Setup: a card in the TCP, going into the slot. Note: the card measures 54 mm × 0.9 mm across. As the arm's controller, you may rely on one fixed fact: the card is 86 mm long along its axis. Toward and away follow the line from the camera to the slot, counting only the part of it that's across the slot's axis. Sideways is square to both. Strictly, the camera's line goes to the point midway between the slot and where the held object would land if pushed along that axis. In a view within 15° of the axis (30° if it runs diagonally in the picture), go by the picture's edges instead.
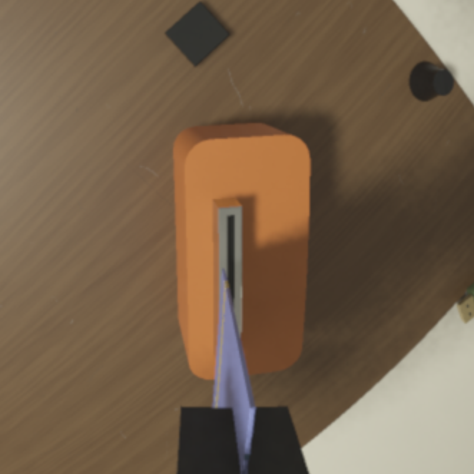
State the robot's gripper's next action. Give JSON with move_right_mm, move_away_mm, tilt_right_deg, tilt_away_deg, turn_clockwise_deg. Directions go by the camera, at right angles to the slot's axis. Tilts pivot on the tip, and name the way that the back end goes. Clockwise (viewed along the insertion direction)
{"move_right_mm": 10.1, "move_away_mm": -13.4, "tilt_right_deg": 5, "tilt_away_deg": 8, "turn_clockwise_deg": -4}

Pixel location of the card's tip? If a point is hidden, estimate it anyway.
(218, 343)

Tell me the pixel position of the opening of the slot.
(230, 293)

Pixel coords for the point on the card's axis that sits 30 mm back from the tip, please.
(223, 386)

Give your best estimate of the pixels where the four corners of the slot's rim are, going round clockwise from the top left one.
(226, 215), (234, 214), (233, 361), (225, 362)

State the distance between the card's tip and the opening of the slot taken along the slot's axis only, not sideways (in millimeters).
5.8 mm

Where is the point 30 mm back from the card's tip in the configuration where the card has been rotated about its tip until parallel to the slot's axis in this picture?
(236, 394)

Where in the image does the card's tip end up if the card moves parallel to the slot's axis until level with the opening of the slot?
(215, 335)

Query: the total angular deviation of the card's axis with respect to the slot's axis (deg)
9 degrees
